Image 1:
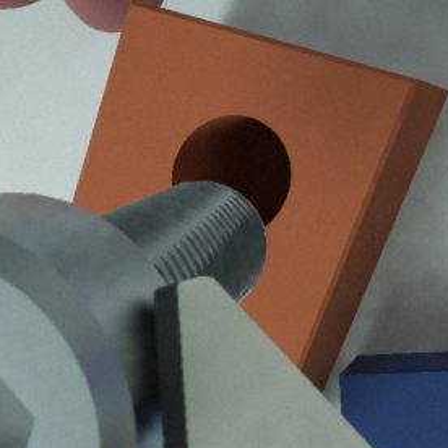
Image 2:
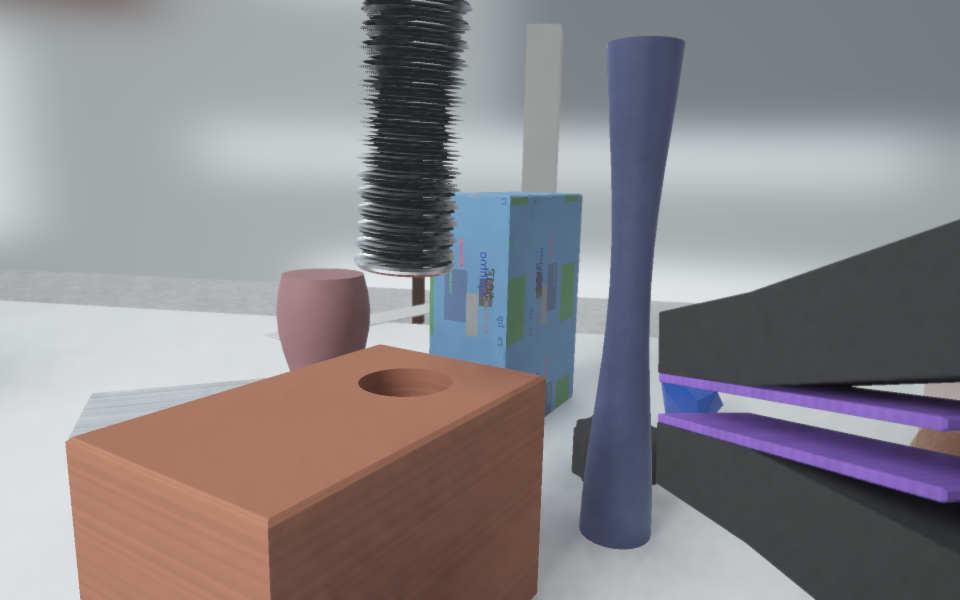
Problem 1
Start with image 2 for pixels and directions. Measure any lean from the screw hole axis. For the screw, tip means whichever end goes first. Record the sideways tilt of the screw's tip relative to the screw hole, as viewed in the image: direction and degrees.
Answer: Left, 2°
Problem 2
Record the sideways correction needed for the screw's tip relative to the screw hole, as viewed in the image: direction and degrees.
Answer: Right, 2°
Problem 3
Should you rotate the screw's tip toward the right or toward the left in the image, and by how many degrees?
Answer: Toward the right, 2°
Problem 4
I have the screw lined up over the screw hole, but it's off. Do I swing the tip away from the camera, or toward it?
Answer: Toward the camera.
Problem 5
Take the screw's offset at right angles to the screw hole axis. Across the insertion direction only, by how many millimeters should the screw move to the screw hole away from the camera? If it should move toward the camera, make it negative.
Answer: +9.5 mm
